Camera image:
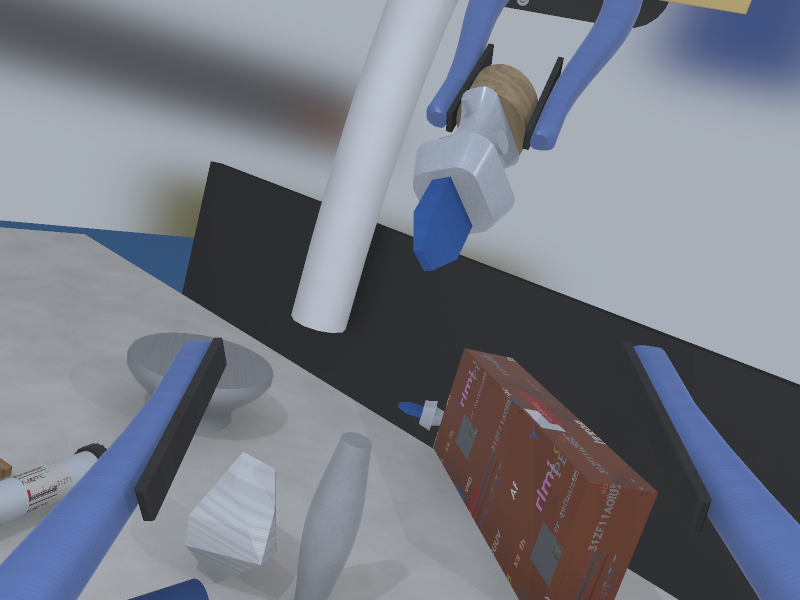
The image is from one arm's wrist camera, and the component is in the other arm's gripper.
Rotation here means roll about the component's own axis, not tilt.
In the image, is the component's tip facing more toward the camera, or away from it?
toward

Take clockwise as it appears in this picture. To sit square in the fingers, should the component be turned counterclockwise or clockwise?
clockwise

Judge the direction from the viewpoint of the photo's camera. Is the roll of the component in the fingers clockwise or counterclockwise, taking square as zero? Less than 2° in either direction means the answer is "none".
counterclockwise
